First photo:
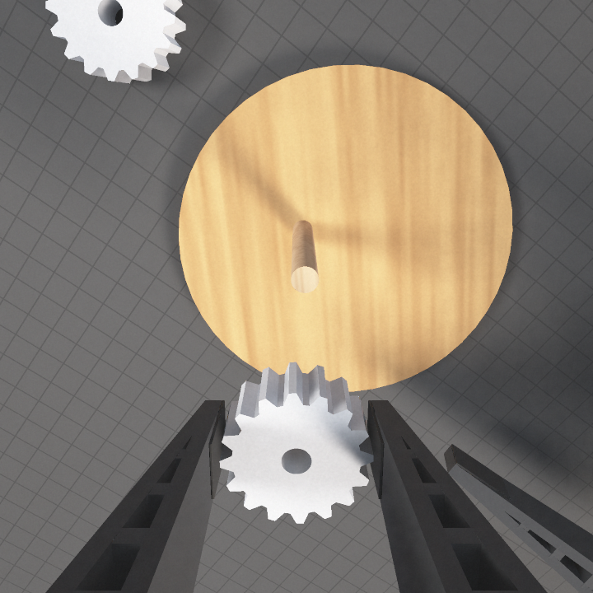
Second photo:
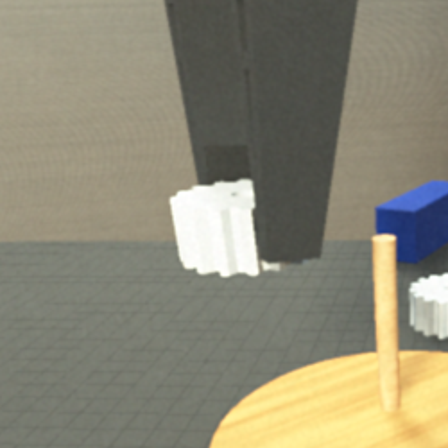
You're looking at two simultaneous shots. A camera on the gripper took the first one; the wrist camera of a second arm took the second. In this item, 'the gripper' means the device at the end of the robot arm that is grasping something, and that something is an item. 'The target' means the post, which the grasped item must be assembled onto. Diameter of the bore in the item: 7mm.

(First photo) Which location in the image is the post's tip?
(304, 279)
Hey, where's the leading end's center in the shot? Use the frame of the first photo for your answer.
(296, 424)
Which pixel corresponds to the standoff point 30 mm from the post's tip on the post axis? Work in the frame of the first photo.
(307, 329)
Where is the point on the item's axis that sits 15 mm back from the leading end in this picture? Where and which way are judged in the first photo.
(296, 460)
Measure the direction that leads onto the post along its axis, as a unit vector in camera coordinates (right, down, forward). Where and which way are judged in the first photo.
[0.00, -0.33, 0.94]
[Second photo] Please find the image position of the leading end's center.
(252, 253)
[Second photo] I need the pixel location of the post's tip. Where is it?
(383, 238)
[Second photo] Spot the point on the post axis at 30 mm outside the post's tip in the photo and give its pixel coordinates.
(379, 127)
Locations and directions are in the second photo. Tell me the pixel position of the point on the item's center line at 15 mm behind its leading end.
(245, 194)
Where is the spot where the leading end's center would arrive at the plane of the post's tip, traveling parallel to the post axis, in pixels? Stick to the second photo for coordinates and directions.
(253, 261)
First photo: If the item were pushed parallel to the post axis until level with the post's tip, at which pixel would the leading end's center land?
(296, 419)
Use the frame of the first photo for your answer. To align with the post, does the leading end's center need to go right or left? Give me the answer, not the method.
right
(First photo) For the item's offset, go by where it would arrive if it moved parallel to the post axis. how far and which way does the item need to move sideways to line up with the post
2.6 mm right
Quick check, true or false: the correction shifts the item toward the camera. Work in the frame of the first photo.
True
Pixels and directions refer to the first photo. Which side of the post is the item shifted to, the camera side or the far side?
The far side, 38.1 mm.
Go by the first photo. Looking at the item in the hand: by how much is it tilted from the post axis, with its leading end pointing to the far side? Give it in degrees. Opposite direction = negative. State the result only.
0
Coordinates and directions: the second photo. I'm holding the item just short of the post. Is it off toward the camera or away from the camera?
It's off toward the camera.
